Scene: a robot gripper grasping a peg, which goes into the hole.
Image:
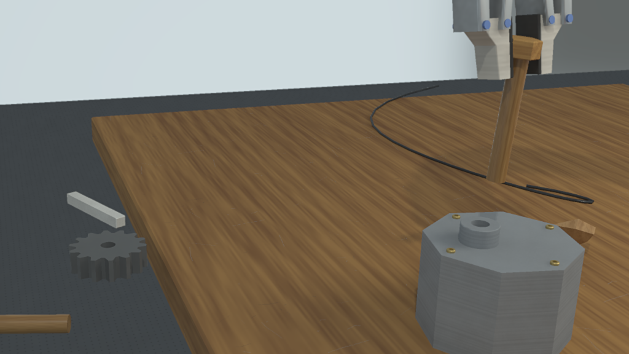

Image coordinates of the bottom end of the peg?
(495, 179)
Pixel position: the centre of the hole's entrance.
(480, 223)
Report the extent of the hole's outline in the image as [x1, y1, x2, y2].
[470, 220, 489, 227]
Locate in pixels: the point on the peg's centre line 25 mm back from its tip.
(503, 137)
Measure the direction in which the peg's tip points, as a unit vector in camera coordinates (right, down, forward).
[-0.11, 0.94, 0.31]
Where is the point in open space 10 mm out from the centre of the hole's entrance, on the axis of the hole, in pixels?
(482, 207)
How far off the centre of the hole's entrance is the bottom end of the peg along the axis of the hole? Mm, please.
27 mm
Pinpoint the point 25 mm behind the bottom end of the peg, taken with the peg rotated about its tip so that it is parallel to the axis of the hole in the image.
(500, 137)
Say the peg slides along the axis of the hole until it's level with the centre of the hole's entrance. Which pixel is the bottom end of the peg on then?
(490, 223)
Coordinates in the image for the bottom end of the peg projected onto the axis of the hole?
(485, 179)
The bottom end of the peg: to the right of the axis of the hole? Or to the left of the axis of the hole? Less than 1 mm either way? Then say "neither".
Right
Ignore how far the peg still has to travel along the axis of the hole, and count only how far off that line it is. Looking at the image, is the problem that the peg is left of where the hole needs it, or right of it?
It's right of it.
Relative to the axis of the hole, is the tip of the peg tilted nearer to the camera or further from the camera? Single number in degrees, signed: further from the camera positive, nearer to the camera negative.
-1.7
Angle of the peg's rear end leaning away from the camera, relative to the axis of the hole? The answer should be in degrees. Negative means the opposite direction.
+1.7
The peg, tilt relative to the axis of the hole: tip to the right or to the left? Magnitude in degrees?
Left, 4.3°
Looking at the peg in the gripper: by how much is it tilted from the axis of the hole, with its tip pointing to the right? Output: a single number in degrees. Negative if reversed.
-4.3
